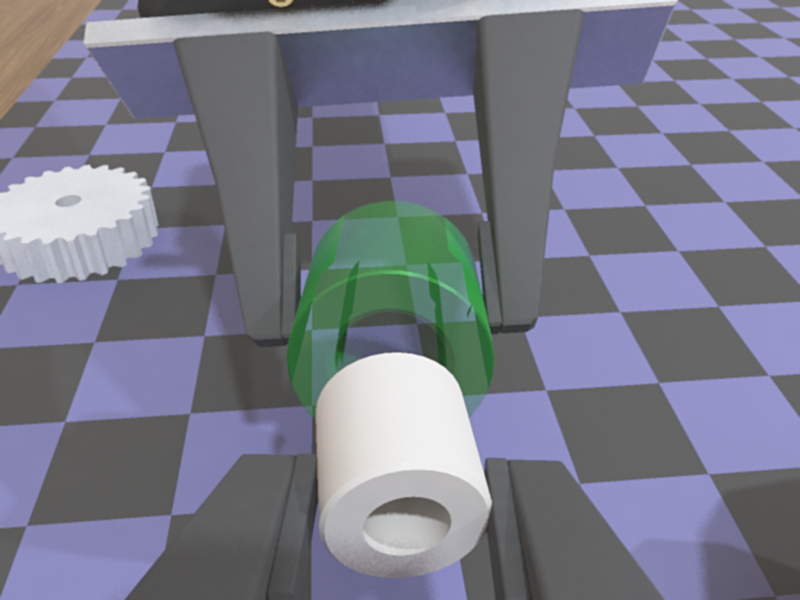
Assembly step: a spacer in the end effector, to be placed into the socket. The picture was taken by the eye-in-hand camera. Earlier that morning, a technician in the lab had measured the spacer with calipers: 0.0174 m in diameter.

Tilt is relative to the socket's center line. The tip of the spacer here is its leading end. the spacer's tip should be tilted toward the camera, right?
no
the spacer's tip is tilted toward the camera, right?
yes
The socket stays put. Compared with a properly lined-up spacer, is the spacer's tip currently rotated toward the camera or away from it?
The tip is rotated 8° toward the camera.
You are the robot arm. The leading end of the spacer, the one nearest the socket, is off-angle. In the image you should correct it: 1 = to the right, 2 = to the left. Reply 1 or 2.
1
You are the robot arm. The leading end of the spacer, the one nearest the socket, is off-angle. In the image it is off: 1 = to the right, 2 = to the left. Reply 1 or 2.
2
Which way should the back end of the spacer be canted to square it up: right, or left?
It should be canted left.
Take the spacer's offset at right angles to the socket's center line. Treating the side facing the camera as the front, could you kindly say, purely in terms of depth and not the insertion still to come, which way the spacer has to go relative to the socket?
Toward the back
